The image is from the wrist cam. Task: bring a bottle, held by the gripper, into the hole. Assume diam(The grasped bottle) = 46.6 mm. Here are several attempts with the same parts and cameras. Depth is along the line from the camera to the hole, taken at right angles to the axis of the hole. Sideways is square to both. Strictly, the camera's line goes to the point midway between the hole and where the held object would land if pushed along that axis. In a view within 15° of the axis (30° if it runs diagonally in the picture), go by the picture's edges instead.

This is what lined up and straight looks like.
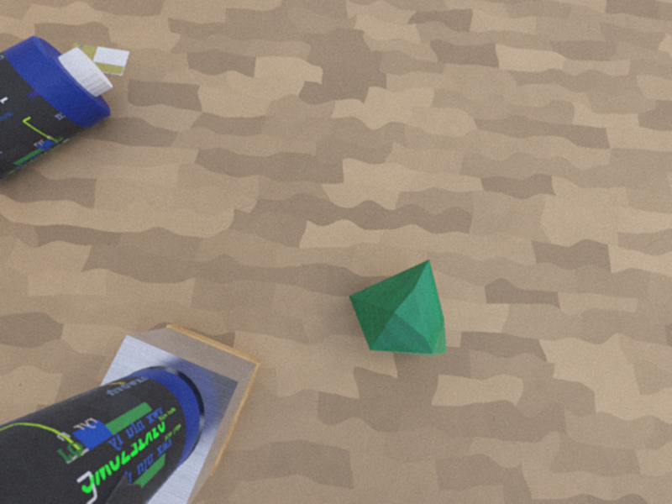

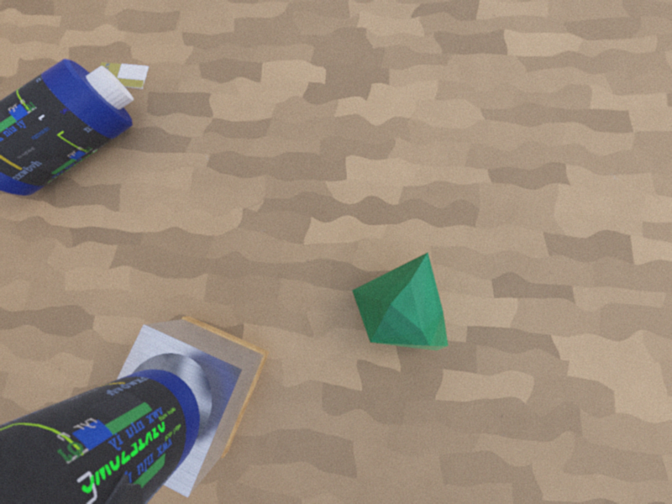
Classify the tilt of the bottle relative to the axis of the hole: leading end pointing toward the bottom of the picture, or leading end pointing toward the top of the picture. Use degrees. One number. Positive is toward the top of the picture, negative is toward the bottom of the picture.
2.4

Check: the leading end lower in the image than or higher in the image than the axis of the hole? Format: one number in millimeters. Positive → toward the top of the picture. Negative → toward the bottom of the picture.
-4.1
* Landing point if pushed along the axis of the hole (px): [168, 410]

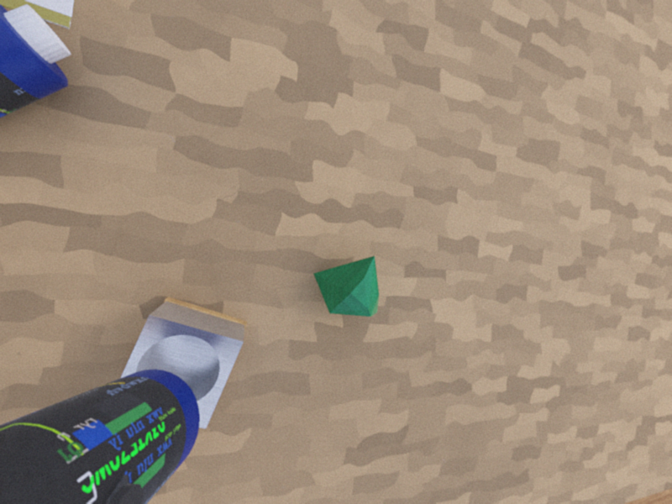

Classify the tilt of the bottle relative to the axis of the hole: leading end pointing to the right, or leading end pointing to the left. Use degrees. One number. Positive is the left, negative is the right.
-20.2

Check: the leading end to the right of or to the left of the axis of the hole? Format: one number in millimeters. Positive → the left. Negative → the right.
1.4
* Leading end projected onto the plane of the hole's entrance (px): [179, 366]

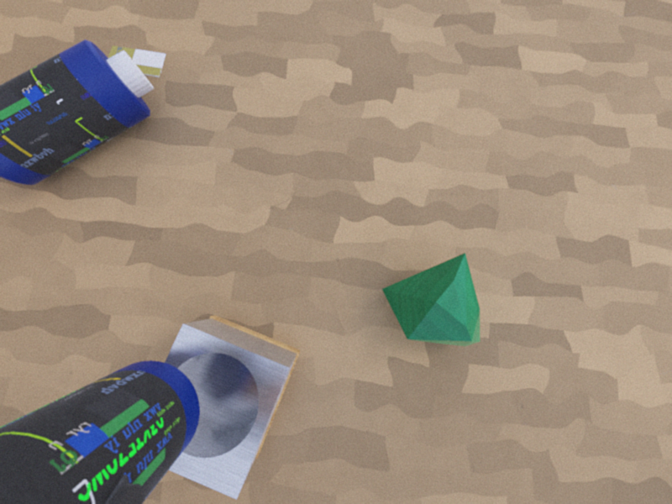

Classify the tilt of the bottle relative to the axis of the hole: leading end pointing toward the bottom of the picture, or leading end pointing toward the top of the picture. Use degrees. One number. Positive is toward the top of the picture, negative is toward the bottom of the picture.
4.8
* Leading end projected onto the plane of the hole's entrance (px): [160, 404]
